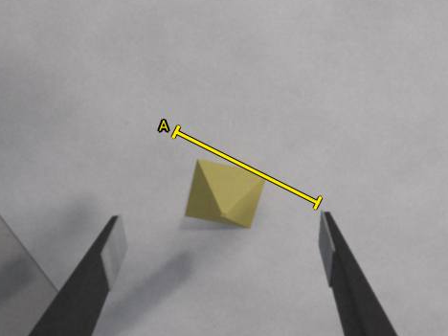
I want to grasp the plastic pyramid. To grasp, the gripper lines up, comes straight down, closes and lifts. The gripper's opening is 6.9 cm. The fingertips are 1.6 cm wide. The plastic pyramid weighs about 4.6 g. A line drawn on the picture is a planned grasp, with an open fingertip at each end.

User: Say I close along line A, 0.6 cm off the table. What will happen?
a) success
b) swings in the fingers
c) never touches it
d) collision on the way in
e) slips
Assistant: c
